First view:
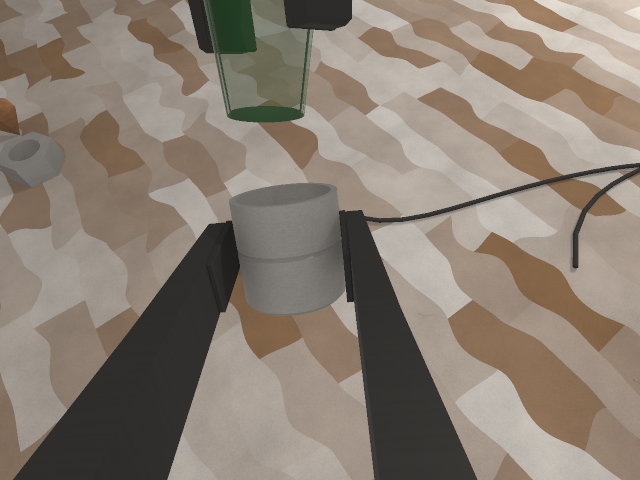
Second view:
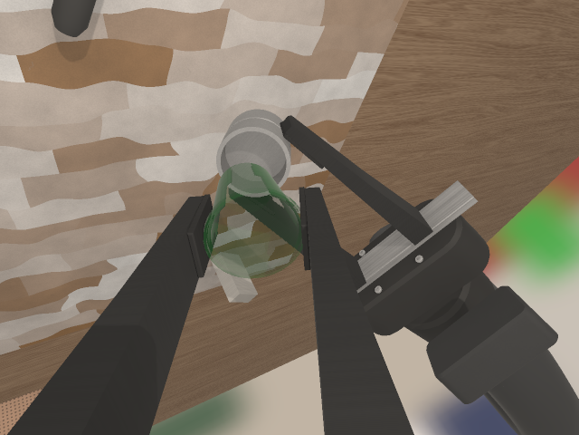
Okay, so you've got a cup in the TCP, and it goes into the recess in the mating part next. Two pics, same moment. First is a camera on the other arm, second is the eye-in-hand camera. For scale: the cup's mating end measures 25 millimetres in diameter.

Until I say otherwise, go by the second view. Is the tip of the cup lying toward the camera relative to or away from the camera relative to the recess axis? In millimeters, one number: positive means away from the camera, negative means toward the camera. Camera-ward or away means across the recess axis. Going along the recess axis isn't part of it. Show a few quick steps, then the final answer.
The second view: tip at (246, 189), recess at (253, 163)
The first view: tip at (266, 114), recess at (283, 193)
Let g be the gap along the axis, d the offset away from the second view's camera, and s the offset to the right in the second view
s ≈ -0.5 mm
In the second view it looks 11.7 mm out along the axis: 0.37 g + 0.93 d = 11.7
In the first view it looks 26.0 mm out along the axis: 0.98 g - 0.07 d - 0.18 s = 26.0
Solving: g = 26.6 mm, d = 2.0 mm
So: 2.0
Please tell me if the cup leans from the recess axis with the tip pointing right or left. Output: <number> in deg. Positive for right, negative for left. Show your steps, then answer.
Tip at (246, 189)
30 mm back along its center line: (253, 224)
If it were straight, that would be at (237, 223)
The difference has a component of 15.4 px right
At about 2.71 px/mm, that's 15.4 / 2.71 = 5.7 mm
Its rear end leans asin(5.7 / 30) = 11° that way, so its tip points left
So: -11
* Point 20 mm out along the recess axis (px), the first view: (275, 134)
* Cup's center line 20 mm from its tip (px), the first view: (262, 47)
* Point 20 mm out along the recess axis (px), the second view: (249, 179)
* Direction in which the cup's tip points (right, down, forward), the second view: [-0.20, -0.48, 0.85]
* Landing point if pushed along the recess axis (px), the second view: (251, 167)
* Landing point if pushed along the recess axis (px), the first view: (277, 194)
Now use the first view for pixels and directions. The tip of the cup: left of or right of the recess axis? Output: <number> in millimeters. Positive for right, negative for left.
-2.2
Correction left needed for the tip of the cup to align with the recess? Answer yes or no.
No
